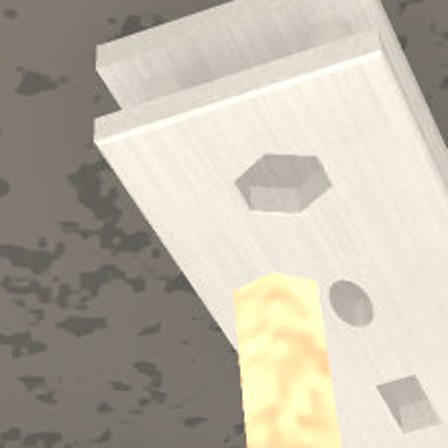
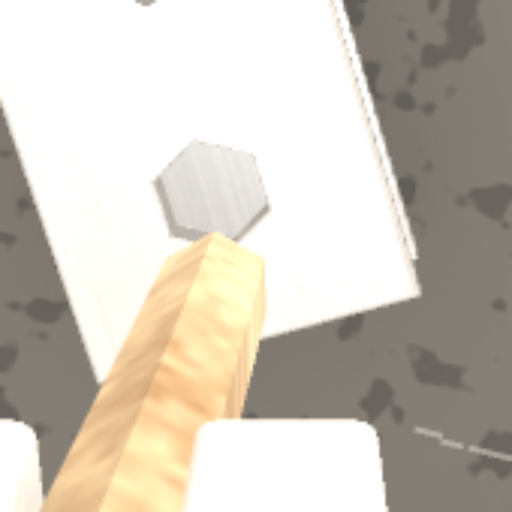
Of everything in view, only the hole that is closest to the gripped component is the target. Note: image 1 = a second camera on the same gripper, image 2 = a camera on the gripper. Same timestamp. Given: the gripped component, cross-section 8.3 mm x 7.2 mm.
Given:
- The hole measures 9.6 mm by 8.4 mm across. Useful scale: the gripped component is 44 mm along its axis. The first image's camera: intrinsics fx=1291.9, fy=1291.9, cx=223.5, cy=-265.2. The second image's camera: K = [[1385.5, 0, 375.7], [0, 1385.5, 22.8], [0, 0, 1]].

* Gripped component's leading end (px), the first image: [276, 300]
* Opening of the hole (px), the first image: [283, 185]
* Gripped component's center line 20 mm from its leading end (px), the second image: [172, 404]
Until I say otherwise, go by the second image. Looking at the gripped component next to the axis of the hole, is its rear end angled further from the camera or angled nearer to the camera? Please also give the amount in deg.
Nearer, 1.1°
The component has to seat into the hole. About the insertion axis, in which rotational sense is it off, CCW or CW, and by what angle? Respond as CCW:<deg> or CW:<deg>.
CW:16.1
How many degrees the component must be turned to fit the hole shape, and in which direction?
16.1° counterclockwise
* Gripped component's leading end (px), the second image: [216, 286]
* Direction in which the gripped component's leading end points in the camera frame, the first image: [-0.08, -0.55, 0.83]
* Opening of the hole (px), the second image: [211, 196]
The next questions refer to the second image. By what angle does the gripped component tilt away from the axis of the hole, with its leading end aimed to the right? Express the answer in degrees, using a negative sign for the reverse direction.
+1.0
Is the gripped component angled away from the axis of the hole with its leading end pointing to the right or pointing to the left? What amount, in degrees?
Right, 1.0°
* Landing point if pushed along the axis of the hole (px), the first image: [262, 171]
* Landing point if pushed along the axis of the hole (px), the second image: [234, 225]
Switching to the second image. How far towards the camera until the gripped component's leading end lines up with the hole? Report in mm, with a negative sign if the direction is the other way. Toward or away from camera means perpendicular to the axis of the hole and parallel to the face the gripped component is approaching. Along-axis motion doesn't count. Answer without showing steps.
+1.7
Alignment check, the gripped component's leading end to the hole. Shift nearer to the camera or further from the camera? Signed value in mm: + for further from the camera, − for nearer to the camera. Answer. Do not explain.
-1.7
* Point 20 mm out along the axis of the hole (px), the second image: [177, 286]
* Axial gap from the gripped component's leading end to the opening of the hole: 13.6 mm
